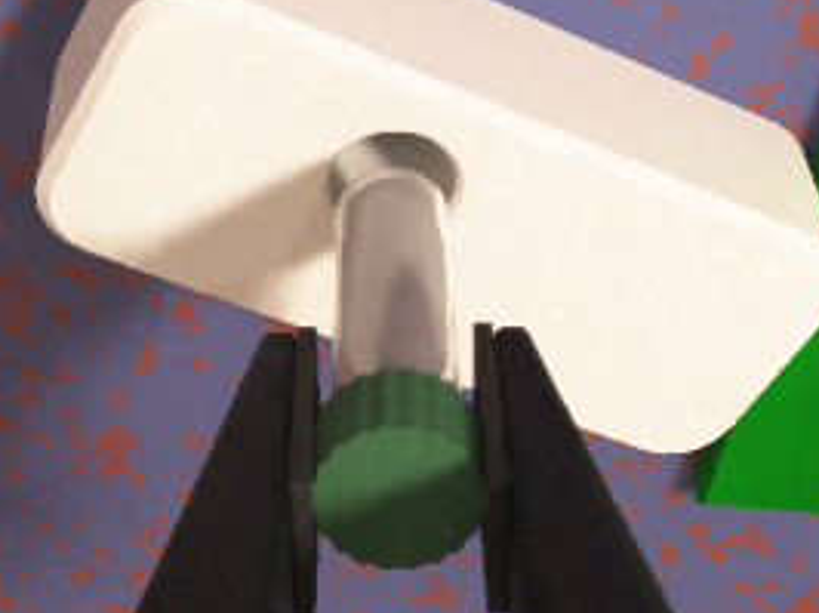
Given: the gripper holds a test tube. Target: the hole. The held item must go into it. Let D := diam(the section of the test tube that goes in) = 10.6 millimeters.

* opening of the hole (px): x=392, y=188
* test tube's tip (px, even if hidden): x=391, y=211
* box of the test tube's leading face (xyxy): [342, 167, 441, 254]
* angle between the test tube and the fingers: 0°
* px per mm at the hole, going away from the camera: 7.9
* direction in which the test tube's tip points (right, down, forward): [-0.01, -0.45, 0.90]
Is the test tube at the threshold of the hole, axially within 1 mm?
no
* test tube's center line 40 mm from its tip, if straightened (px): x=415, y=529
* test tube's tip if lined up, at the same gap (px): x=396, y=235
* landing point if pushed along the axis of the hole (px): x=388, y=164
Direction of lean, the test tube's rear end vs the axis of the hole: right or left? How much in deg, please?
left, 1°
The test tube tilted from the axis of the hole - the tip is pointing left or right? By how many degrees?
right, 1°
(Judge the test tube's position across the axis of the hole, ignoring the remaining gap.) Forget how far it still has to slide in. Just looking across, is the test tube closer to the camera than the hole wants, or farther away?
closer
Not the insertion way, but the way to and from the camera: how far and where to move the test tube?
3.0 mm farther from the camera
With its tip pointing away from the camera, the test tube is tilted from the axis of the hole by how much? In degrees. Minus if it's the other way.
+11
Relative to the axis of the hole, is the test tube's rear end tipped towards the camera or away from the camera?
towards
